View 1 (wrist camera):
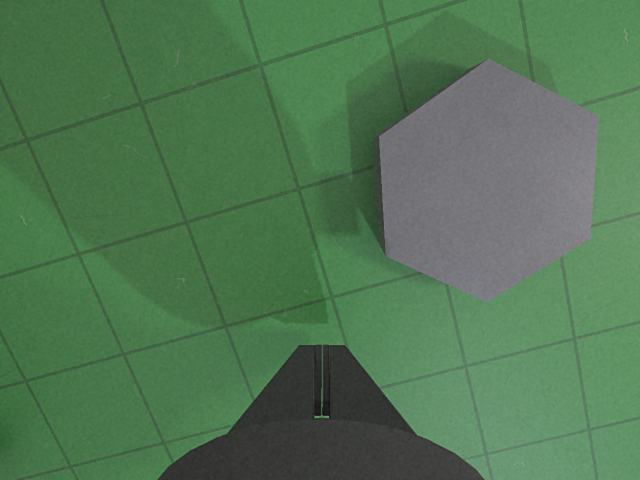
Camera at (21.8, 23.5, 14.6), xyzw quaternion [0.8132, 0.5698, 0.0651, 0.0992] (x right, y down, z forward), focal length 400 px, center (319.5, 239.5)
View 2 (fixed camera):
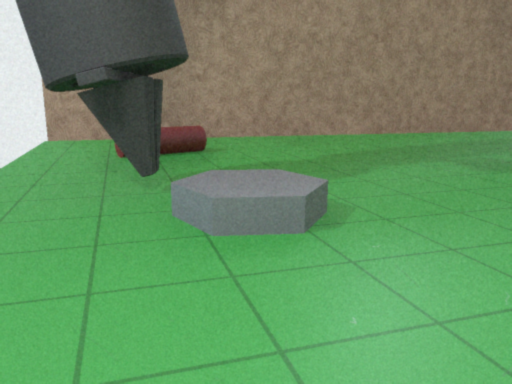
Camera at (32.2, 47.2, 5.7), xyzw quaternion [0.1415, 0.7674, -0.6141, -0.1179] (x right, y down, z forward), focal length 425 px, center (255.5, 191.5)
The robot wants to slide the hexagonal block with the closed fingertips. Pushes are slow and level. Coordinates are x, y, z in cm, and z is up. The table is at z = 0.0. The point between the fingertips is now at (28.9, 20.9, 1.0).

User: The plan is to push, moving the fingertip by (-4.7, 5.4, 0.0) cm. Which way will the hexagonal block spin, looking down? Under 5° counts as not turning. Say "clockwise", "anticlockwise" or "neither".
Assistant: clockwise
